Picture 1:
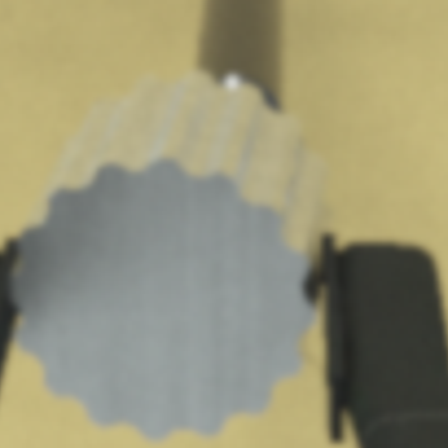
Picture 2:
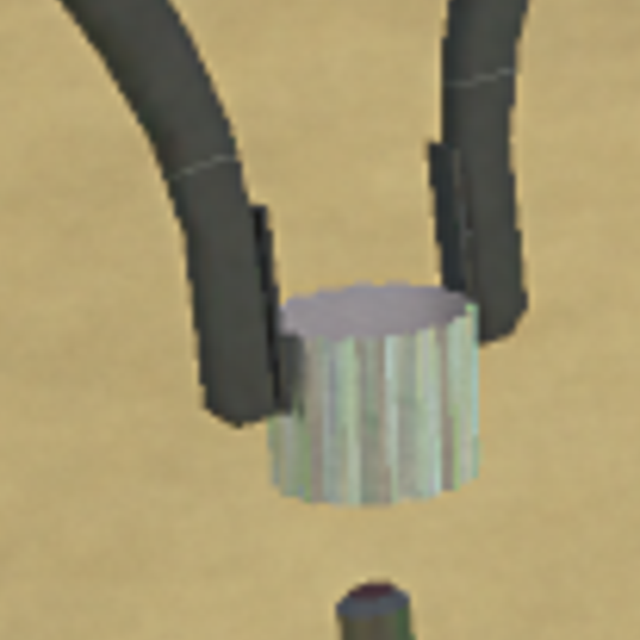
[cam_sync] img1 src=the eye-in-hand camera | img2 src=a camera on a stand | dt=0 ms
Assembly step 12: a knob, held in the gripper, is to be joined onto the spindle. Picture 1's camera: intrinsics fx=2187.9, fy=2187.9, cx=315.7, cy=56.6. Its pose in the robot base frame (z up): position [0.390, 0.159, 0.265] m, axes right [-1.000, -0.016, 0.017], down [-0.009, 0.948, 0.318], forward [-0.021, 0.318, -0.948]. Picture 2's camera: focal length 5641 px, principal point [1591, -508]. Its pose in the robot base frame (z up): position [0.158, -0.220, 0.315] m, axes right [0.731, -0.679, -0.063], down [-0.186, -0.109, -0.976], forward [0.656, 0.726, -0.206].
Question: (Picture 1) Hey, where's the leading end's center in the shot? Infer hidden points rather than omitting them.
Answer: [192, 203]
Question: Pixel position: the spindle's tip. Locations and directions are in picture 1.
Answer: [236, 127]
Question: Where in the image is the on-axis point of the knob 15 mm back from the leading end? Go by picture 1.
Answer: [161, 300]
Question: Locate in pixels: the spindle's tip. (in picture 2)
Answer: [371, 590]
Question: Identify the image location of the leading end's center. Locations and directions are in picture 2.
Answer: [375, 475]
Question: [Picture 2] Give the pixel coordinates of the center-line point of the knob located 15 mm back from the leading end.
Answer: [370, 313]
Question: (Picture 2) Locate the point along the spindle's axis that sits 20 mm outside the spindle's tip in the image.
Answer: [347, 380]
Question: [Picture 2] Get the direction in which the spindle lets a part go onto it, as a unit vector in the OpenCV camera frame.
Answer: [0.06, 0.98, 0.21]
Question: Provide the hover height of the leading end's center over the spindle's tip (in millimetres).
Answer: 10 mm
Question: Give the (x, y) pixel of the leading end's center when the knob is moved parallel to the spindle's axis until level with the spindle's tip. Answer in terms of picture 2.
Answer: [387, 576]
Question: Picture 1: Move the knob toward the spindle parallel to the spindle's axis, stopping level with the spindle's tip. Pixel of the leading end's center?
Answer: [197, 150]
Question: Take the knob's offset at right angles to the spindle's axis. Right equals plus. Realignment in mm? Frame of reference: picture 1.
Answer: 3 mm
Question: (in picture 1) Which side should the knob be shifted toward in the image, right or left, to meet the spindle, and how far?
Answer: Right, 3 mm
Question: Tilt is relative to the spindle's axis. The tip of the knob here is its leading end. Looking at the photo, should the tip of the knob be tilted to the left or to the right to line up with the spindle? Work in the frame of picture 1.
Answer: To the left.
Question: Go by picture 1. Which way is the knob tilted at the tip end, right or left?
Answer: Right
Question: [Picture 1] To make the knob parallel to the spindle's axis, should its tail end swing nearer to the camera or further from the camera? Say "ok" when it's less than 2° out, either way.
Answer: ok
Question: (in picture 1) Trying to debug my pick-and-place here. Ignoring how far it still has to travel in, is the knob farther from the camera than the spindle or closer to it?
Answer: Farther
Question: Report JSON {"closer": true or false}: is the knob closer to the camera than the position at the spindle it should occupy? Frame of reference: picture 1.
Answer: {"closer": false}
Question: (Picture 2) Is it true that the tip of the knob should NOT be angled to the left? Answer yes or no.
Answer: yes
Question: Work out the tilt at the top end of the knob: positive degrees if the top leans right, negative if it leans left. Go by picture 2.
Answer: +4°
